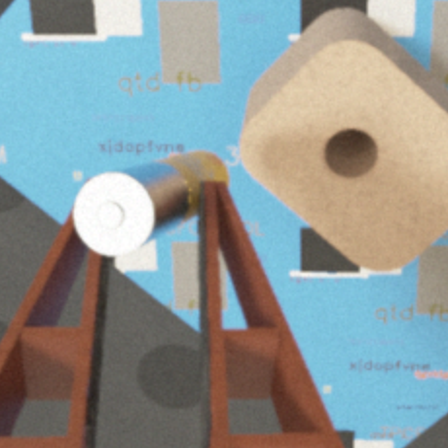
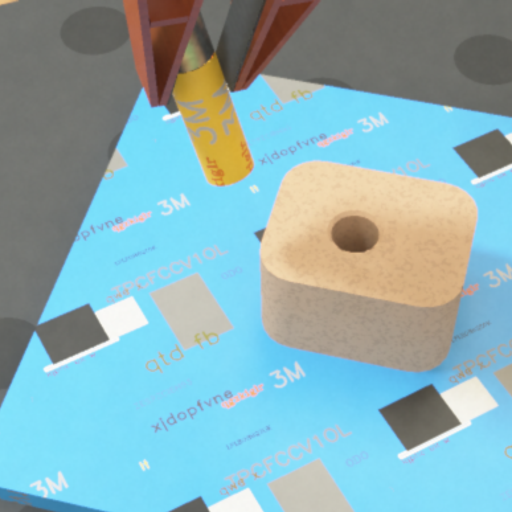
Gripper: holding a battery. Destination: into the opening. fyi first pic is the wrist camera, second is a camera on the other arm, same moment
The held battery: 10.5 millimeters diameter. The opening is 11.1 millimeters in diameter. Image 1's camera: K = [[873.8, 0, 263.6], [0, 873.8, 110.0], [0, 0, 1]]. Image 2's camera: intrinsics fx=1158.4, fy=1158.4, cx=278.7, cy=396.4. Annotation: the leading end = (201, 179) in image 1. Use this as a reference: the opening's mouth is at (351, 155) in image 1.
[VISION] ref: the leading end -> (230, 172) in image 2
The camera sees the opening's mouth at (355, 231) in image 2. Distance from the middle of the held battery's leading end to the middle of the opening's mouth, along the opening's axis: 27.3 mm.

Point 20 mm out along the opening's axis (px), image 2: (360, 170)
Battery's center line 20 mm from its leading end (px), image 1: (168, 192)
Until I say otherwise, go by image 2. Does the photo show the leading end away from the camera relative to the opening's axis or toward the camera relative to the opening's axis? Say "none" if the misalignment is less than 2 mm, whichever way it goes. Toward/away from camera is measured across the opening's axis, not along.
Toward
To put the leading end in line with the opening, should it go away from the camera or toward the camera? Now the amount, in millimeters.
8 mm away
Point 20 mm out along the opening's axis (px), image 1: (356, 199)
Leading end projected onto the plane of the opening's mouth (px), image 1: (216, 122)
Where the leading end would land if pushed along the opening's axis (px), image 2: (235, 256)
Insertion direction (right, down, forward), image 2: [0.00, 0.53, 0.85]
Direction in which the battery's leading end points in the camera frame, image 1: [0.18, -0.02, 0.98]
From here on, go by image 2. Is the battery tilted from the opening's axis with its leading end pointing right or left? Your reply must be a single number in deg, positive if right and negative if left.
16
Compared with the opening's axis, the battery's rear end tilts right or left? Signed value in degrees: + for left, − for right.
16
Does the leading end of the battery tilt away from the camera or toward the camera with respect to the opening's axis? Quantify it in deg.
13° toward
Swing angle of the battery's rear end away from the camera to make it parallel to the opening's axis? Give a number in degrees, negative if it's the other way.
-13
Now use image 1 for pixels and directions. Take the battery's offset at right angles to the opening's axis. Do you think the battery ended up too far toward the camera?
Yes
